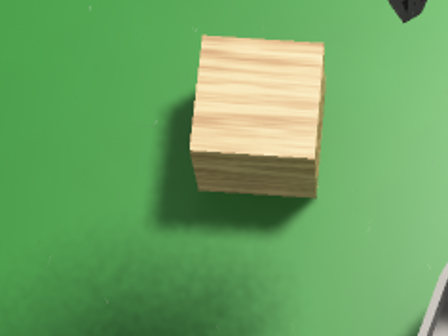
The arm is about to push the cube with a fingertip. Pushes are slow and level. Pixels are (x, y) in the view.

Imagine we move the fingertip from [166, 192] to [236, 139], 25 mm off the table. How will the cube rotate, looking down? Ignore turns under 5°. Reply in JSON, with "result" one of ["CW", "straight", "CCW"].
{"result": "straight"}
